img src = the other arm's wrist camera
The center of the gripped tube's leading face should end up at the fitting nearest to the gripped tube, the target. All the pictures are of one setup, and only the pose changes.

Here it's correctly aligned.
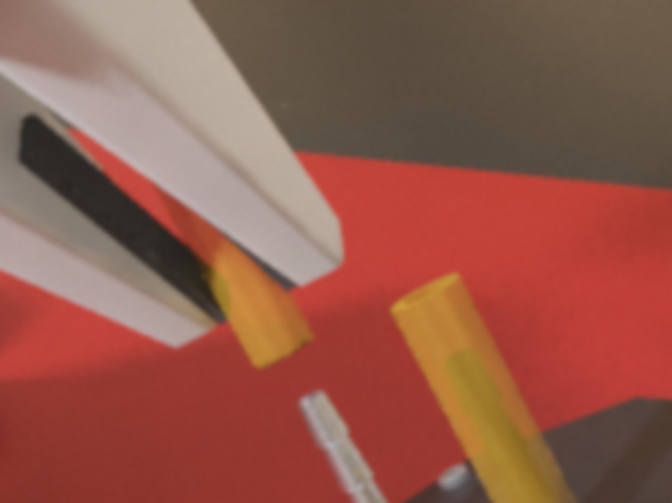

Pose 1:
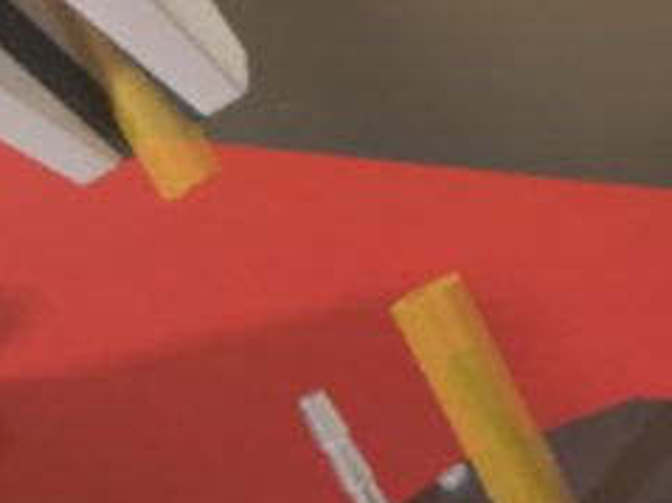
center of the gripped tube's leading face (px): (195, 187)

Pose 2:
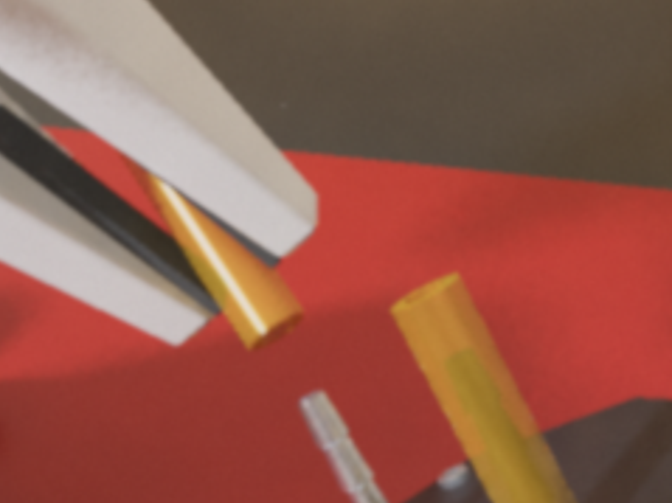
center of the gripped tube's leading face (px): (277, 332)

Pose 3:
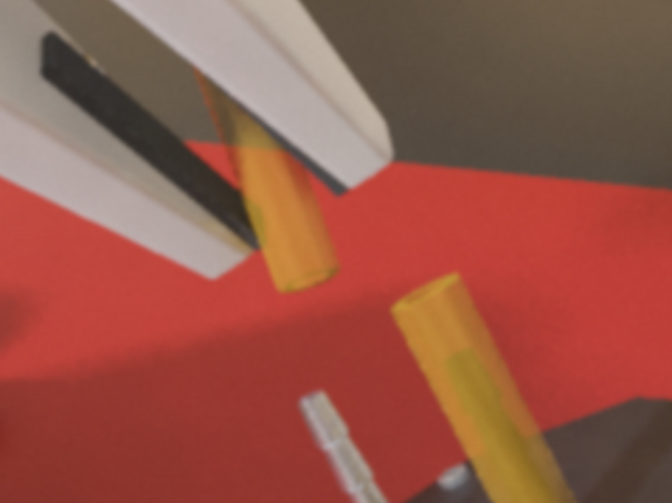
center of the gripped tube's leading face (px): (310, 280)

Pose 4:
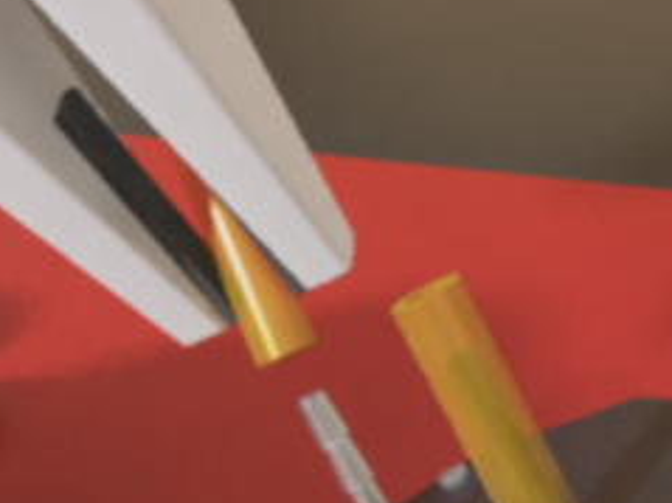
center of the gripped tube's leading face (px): (288, 357)

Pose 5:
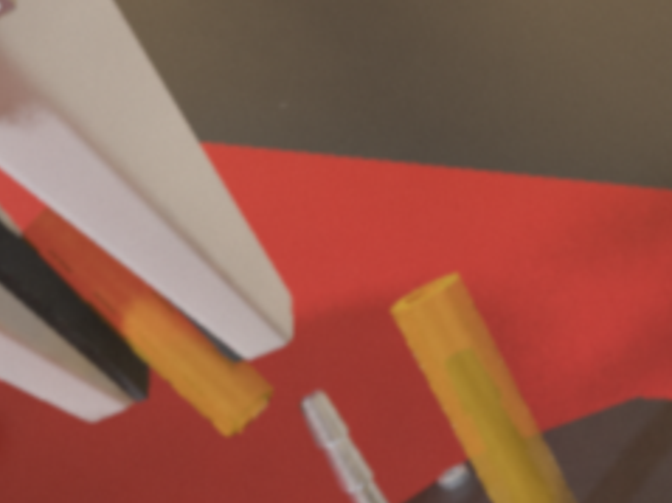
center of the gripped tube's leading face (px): (250, 412)

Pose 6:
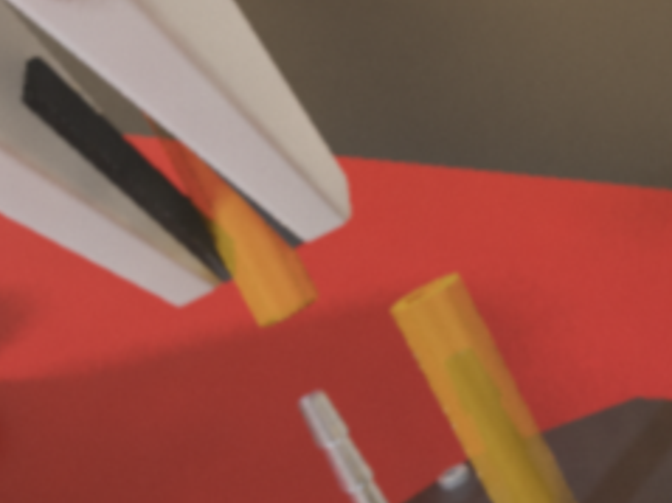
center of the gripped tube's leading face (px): (290, 311)

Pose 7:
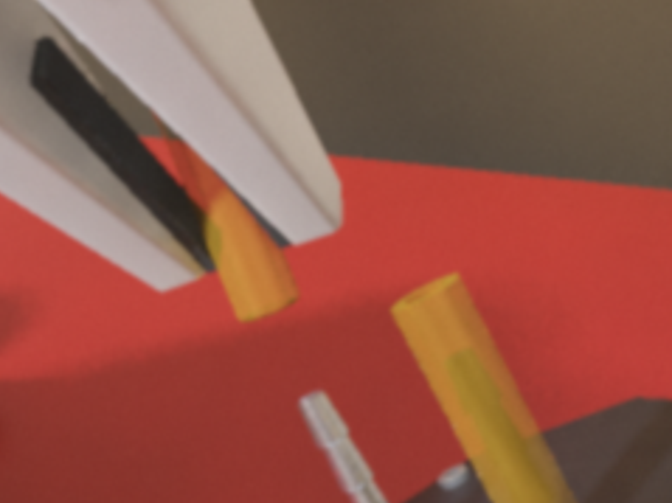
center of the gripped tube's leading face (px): (270, 309)
